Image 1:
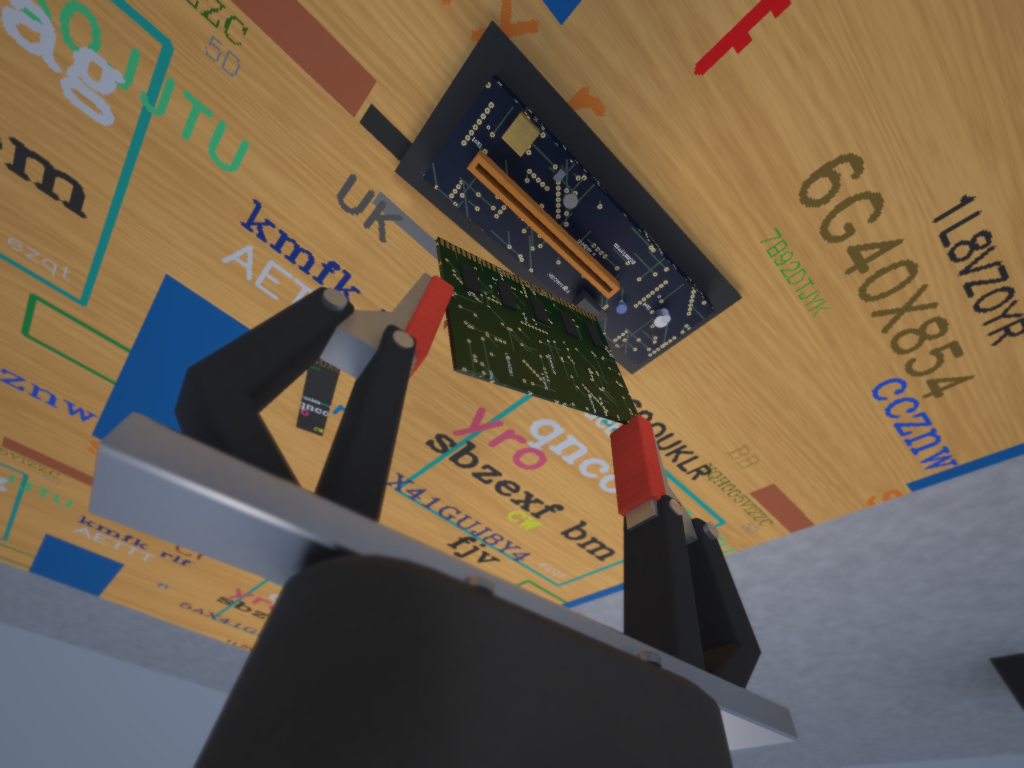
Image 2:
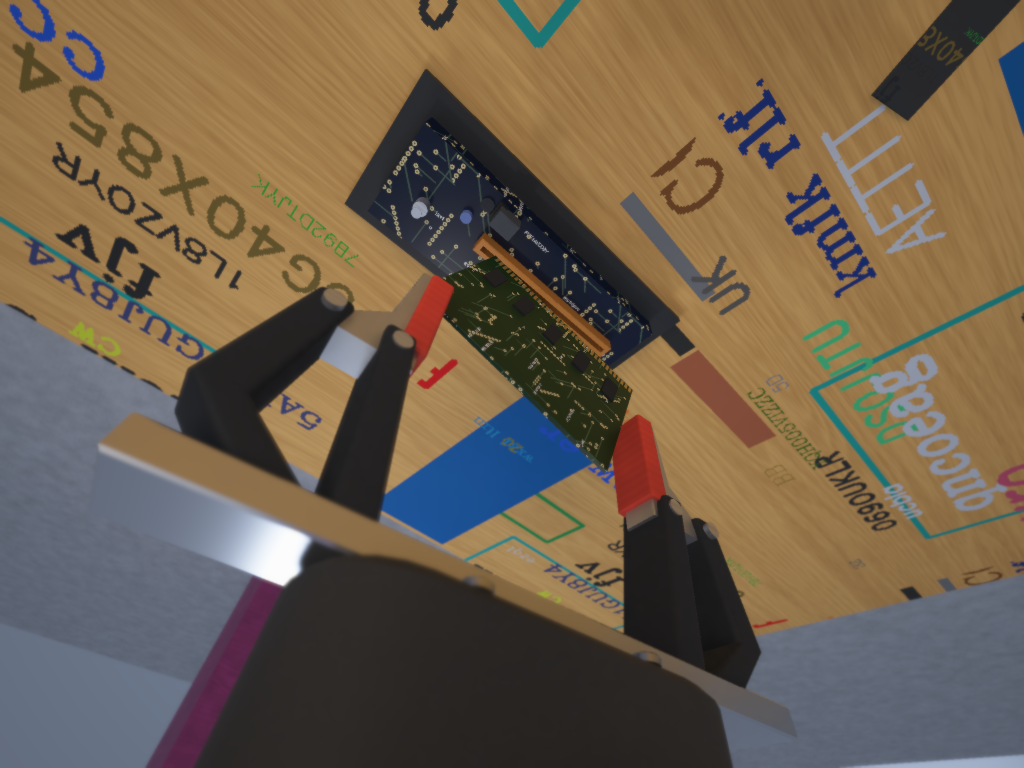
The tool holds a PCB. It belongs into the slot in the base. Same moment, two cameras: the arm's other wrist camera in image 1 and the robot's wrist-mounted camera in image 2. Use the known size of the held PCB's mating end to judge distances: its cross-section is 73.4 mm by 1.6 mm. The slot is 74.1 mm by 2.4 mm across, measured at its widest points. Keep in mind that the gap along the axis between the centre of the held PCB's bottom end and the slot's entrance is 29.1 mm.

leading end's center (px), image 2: (563, 324)
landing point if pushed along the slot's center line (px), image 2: (563, 288)
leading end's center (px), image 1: (525, 282)
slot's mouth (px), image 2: (546, 303)
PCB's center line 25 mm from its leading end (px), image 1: (541, 331)
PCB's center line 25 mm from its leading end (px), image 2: (544, 346)
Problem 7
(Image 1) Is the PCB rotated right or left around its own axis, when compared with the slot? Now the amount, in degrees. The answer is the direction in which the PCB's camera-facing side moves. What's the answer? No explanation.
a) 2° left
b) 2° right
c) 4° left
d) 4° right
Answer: c
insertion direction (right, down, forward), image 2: [0.09, -0.63, 0.77]
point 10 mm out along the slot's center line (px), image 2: (545, 314)
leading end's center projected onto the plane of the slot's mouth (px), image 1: (530, 250)
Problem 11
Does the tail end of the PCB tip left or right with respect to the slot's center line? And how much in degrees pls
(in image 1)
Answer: 17° right
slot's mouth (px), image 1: (549, 233)
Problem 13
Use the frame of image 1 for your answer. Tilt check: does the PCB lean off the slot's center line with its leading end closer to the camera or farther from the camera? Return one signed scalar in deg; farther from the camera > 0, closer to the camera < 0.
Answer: -12
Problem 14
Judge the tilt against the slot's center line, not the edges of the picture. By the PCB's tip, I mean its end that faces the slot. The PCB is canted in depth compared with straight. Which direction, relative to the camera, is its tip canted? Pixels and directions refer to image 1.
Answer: Toward the camera
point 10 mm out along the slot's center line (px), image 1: (548, 243)
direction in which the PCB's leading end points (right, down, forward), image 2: [0.36, -0.41, 0.84]
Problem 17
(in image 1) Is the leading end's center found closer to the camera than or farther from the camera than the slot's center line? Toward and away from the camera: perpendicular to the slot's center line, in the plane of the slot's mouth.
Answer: farther
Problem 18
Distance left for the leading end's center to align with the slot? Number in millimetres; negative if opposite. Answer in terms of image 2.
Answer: 7.4
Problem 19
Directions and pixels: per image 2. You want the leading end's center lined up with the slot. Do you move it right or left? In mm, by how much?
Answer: 7.4 mm left
